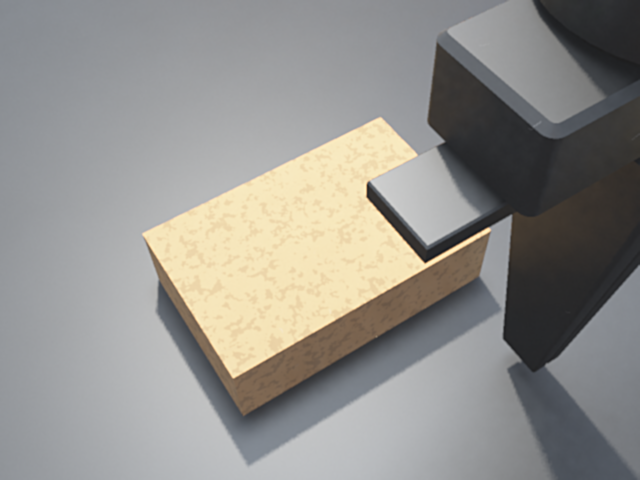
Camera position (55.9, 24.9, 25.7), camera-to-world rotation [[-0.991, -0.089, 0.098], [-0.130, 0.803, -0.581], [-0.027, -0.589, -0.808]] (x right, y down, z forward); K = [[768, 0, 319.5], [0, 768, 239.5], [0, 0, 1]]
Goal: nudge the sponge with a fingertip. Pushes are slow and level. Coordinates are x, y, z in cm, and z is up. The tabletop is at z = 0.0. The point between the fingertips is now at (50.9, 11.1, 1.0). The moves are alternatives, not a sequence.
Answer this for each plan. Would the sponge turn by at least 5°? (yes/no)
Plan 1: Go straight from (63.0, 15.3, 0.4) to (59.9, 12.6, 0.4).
yes
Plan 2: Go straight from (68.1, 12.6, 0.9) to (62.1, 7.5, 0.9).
yes
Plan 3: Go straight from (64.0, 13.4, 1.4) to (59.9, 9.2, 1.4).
no
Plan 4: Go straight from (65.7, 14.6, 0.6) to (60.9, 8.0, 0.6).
yes
